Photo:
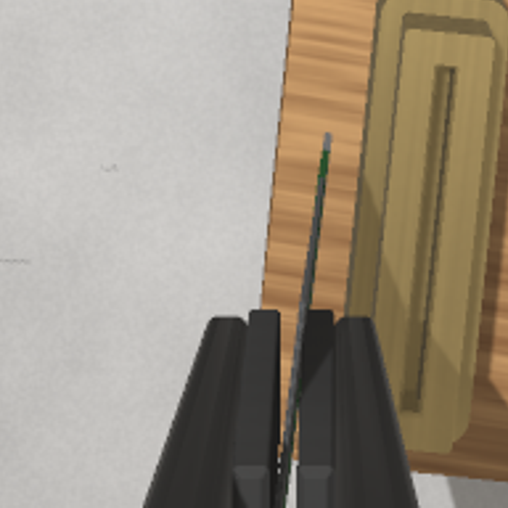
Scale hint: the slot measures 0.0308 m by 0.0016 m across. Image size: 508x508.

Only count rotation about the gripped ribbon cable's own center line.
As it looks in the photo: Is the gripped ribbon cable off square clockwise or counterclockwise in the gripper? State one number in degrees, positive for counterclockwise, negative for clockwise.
-7

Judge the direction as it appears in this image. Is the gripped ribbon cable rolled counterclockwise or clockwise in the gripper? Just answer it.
Clockwise

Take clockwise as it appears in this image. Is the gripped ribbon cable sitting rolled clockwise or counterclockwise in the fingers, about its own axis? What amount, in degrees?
7° clockwise
